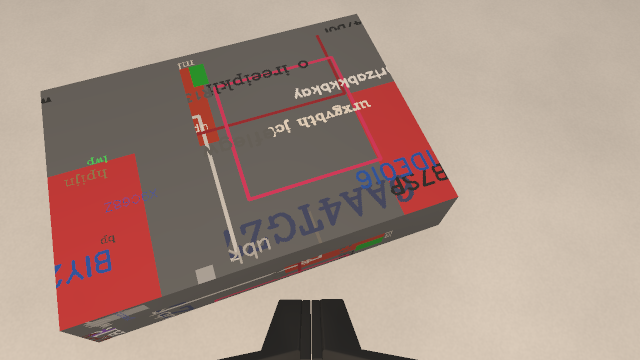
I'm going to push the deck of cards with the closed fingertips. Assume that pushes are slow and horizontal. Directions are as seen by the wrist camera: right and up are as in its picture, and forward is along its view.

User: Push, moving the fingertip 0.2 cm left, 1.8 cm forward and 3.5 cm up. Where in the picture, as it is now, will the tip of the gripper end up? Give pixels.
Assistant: [306, 179]

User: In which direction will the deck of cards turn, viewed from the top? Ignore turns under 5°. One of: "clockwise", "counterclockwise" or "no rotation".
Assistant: counterclockwise
